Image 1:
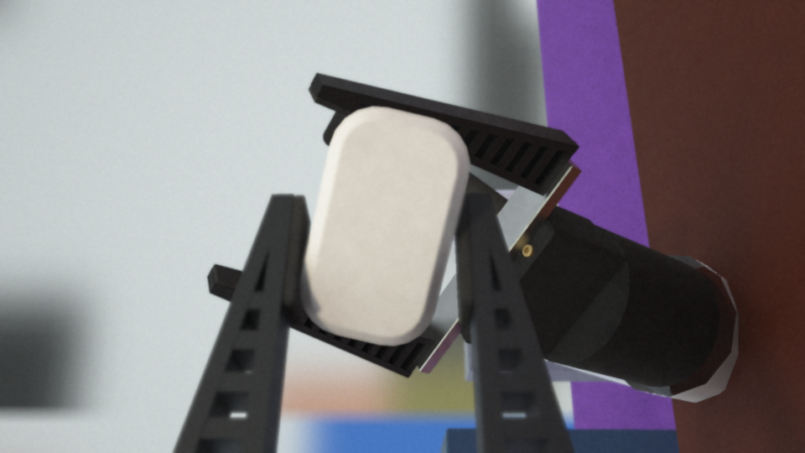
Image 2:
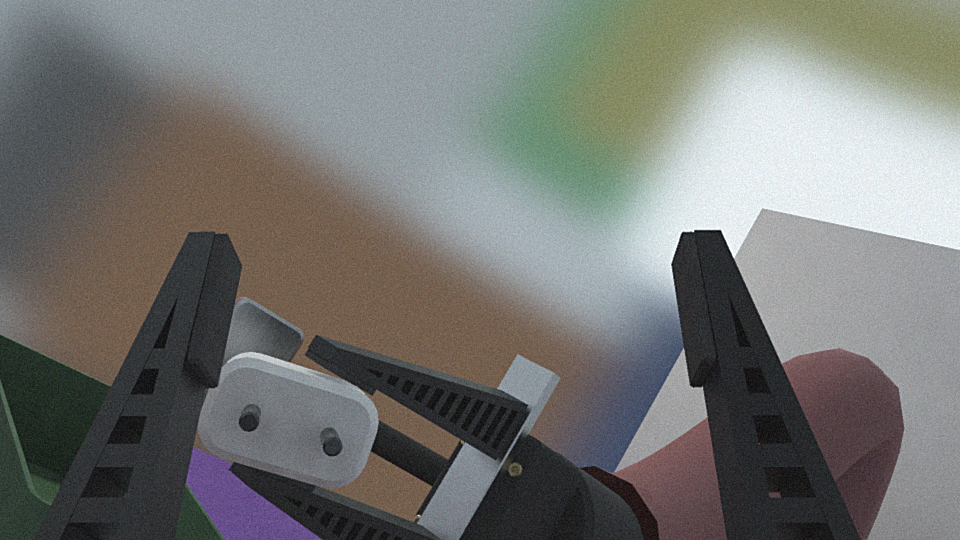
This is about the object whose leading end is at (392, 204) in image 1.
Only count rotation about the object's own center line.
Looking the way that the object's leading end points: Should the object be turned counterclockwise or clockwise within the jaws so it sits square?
counterclockwise

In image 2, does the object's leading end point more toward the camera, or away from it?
toward

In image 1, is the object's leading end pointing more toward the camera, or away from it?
away

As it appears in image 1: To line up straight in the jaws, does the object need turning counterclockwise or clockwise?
counterclockwise
